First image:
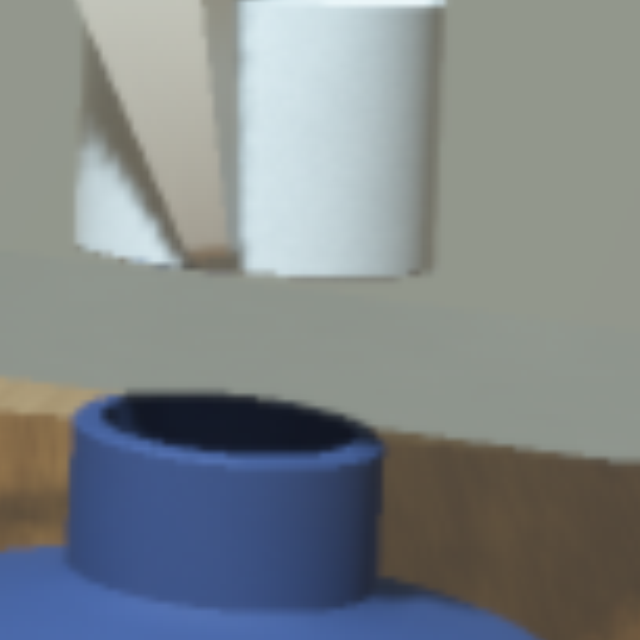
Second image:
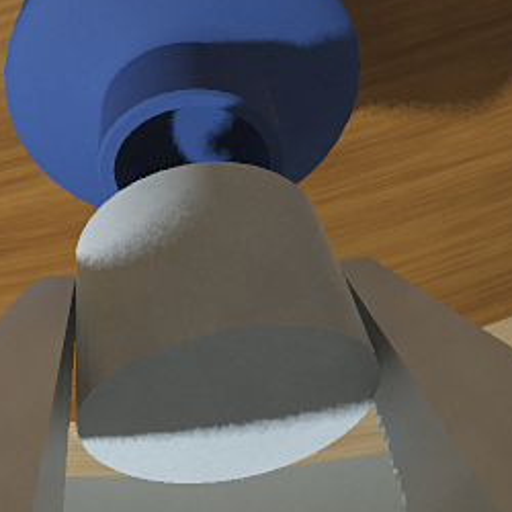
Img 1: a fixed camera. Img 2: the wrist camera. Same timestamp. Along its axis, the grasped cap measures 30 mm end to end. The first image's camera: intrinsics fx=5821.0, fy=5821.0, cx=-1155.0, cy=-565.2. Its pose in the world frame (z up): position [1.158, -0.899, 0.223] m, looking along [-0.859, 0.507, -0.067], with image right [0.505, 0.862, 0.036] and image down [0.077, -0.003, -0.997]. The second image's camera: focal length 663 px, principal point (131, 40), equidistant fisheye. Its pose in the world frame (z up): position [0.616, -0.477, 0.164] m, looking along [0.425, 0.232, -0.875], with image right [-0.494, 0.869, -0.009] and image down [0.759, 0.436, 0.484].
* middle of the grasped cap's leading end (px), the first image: (253, 255)
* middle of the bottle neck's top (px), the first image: (228, 425)
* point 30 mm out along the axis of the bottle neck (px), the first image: (242, 163)
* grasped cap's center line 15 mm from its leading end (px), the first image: (259, 122)
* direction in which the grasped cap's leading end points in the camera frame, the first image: [-0.04, 1.00, -0.01]
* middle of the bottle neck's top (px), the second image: (192, 171)
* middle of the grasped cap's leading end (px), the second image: (200, 258)
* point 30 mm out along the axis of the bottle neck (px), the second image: (204, 300)
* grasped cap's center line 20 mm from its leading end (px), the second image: (220, 358)
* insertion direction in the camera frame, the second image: [0.01, -0.48, 0.88]
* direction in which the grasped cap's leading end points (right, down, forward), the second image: [-0.06, -0.45, 0.89]
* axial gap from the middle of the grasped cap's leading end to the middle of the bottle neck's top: 19.8 mm
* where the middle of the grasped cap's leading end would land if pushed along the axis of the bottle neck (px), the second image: (192, 178)
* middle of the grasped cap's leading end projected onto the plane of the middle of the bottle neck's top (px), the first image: (244, 427)

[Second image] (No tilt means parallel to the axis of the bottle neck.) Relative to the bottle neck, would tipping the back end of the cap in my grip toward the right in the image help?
No

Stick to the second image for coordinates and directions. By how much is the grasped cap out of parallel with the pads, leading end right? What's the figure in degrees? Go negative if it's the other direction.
-3.1

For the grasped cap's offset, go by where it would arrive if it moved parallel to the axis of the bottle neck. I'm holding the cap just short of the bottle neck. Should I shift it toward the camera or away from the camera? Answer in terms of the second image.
I should shift it toward the camera.

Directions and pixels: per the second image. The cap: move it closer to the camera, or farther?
Closer
